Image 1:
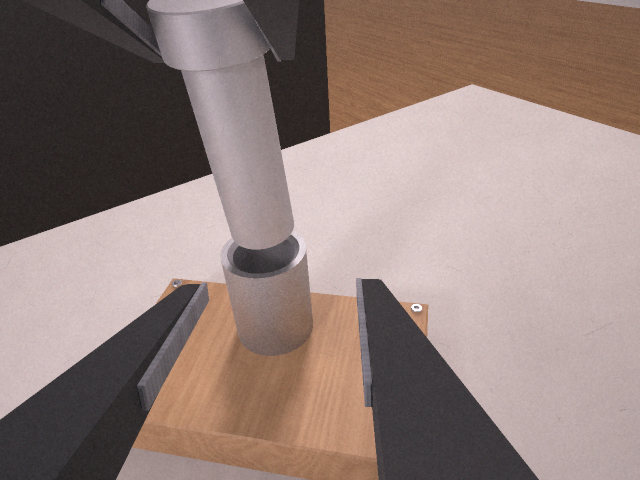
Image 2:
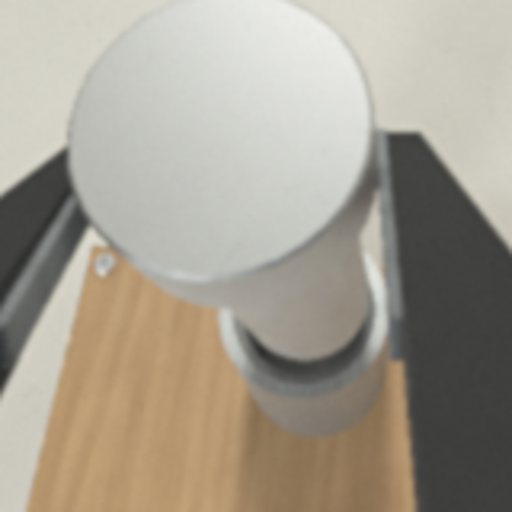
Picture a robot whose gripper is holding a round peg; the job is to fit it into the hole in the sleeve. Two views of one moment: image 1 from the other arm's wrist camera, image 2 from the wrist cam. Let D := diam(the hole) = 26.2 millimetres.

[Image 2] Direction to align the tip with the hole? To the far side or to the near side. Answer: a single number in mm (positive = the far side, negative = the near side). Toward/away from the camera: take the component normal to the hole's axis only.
0.3
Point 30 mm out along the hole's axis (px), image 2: [291, 259]
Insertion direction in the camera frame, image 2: [0.06, 0.55, 0.84]
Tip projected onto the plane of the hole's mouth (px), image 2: [309, 308]
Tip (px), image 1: [262, 227]
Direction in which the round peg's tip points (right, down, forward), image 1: [0.10, 0.75, 0.66]
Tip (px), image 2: [305, 291]

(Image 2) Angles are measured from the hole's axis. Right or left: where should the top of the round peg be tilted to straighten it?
right

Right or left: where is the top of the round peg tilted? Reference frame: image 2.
left
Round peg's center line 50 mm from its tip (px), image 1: [235, 113]

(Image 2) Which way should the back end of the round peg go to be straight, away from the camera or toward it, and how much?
Away from the camera, 5 degrees.

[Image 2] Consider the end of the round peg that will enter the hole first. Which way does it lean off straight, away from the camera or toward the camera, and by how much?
Away from the camera, 5°
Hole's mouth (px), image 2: [303, 308]
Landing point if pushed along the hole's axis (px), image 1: [266, 250]
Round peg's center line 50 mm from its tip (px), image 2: [268, 219]
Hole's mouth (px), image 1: [263, 250]

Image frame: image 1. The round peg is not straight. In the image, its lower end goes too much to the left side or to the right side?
right

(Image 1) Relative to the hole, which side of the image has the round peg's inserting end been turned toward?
Right

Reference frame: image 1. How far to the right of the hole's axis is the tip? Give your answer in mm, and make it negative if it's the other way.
1.2
